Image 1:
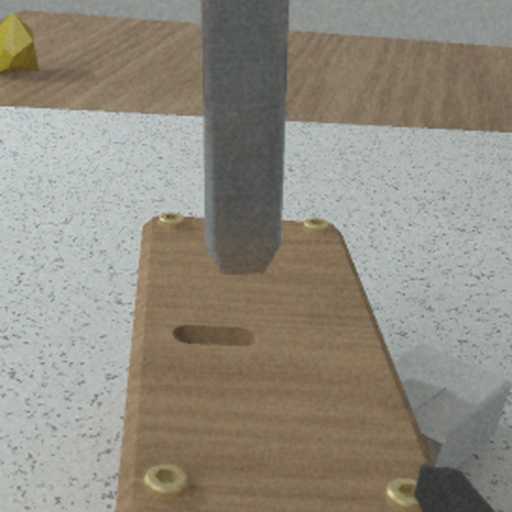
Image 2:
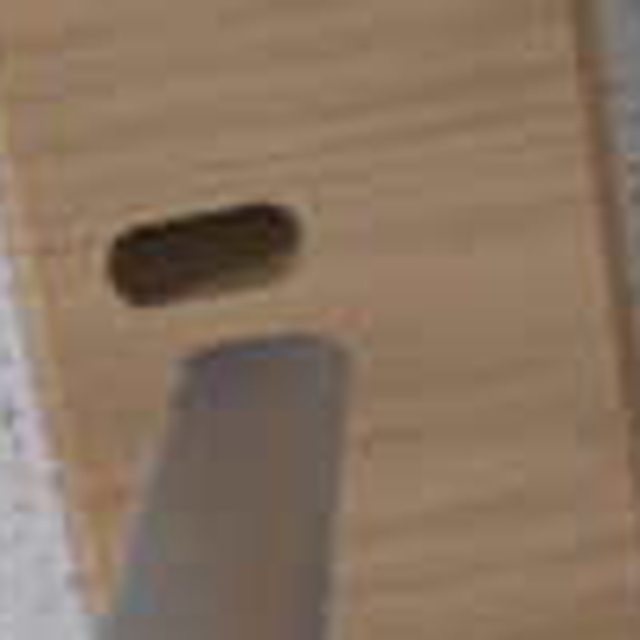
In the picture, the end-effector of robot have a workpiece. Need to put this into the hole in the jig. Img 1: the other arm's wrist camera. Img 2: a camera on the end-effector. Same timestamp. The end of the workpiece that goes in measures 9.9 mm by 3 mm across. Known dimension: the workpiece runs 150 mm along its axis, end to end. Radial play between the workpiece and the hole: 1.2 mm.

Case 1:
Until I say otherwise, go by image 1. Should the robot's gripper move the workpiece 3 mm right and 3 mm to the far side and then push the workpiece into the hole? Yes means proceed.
No. That move goes the wrong way. Swing the workpiece's rear end 6 degrees right and 3 degrees to the near side, pivoting on its leading end. Twist it 3 degrees counterclockwise, as seen from its rear end. Move the workpiece 3 mm left and 3 mm to the far side. Then guide it straight in.
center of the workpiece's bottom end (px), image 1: (242, 271)
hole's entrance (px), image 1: (214, 335)
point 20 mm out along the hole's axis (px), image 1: (227, 206)
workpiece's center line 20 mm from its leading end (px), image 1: (244, 120)
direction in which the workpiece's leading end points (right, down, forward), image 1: [0.09, 0.86, 0.50]
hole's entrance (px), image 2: (205, 255)
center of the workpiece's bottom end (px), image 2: (267, 351)
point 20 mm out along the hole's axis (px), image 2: (217, 352)
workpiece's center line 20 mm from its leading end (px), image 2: (247, 451)
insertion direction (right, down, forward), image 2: [0.00, -0.38, 0.92]
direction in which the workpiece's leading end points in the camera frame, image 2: [0.10, -0.34, 0.93]
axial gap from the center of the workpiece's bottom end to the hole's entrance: 12 mm
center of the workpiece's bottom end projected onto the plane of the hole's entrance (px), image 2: (257, 294)
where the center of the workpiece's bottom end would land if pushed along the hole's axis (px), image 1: (234, 347)

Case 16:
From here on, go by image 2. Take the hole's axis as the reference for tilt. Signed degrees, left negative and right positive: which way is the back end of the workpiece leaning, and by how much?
-6°

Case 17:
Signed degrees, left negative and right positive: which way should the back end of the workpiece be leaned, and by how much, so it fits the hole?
+6°
